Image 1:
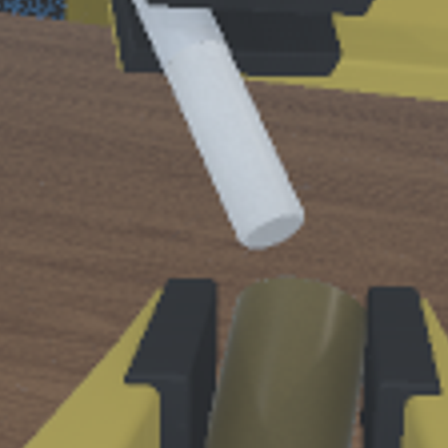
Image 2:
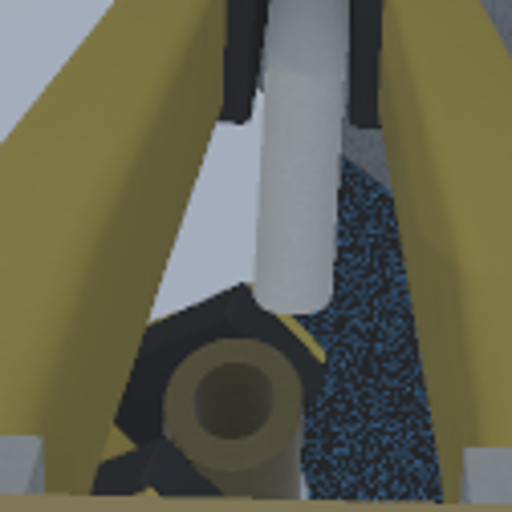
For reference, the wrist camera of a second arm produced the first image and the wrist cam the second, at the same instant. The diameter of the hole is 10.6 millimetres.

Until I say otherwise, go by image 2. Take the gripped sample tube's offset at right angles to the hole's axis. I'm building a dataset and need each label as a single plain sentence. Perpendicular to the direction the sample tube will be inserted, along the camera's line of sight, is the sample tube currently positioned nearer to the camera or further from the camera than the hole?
It is positioned further from the camera.
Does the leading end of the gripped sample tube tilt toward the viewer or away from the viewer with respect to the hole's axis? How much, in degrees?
Toward, 34 deg
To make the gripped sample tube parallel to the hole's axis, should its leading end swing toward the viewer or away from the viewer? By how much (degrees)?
Away, 34 deg
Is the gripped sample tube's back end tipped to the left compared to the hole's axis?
No
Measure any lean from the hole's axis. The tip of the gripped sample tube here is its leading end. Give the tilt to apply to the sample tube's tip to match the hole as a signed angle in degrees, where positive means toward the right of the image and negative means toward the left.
+3°
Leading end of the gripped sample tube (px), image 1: x=274, y=232
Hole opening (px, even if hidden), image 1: x=303, y=312
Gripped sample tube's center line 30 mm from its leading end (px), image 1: x=197, y=63
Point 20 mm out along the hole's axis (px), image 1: x=327, y=190
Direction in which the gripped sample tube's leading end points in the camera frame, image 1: [0.42, 0.84, -0.35]
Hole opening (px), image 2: x=233, y=399
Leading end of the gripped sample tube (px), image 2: x=292, y=300
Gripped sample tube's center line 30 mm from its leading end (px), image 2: x=305, y=67
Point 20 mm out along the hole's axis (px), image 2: x=231, y=311
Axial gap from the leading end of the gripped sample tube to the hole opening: 1.53 cm
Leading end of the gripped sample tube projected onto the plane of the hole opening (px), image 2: x=290, y=366
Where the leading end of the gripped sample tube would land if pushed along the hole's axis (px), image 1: x=254, y=324
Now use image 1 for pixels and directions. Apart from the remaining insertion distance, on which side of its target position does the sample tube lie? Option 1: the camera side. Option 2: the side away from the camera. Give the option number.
2
